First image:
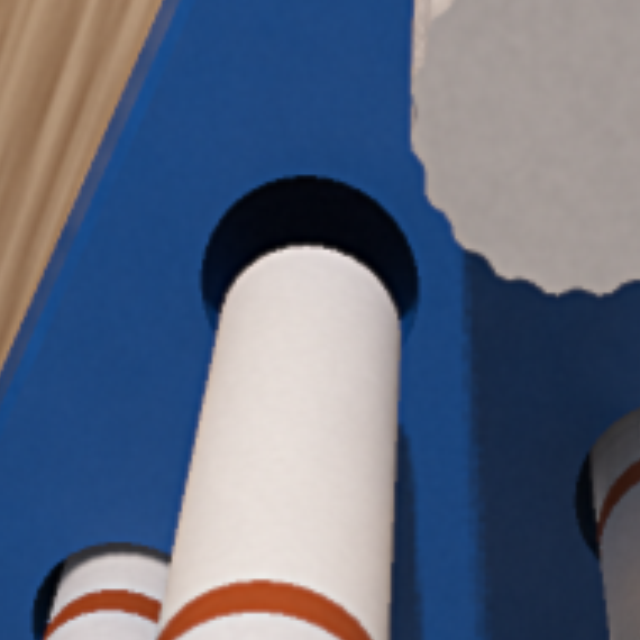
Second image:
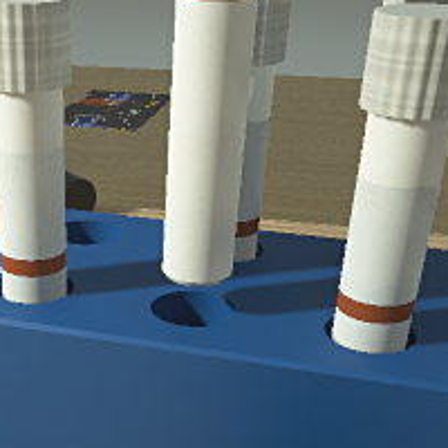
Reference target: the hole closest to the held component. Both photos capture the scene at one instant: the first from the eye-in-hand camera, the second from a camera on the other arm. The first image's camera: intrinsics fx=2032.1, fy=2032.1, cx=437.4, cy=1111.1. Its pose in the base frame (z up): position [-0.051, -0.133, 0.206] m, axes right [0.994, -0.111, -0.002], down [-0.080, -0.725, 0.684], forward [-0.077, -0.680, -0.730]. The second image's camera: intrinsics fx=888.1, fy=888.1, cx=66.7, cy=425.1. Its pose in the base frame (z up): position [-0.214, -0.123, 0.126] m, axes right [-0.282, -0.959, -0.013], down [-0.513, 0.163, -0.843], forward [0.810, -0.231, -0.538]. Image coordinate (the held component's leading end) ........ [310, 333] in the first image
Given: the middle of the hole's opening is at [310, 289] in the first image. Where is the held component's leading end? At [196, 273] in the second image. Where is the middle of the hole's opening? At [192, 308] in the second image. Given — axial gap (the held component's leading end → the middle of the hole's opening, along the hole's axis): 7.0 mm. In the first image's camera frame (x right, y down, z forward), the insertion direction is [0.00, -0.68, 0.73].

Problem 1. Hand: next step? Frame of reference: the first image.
It's lined up and straight, so push it straight in.

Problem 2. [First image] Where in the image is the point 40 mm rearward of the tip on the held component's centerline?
[277, 609]

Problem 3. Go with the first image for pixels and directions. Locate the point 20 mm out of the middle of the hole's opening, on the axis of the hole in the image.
[296, 402]

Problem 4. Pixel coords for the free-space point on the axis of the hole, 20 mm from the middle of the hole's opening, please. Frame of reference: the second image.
[199, 209]

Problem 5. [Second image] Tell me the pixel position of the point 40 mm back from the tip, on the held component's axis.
[213, 52]

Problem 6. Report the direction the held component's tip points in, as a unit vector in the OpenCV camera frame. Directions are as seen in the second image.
[0.01, 0.84, 0.54]

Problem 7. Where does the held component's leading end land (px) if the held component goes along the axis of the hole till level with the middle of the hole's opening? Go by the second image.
[194, 307]

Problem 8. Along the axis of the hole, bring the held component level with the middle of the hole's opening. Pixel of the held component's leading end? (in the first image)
[315, 296]
